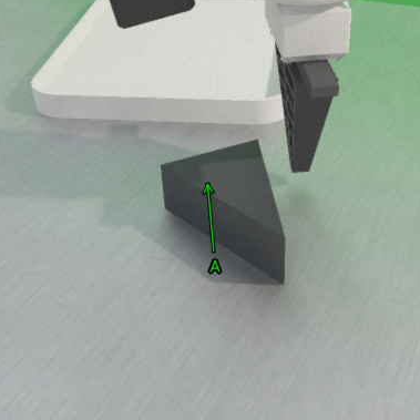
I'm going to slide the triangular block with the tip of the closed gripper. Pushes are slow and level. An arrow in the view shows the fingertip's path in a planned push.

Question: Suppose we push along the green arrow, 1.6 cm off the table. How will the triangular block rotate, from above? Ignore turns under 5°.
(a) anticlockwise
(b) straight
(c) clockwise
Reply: c

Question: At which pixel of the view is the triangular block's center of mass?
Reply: (233, 199)

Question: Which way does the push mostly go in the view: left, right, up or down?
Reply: up
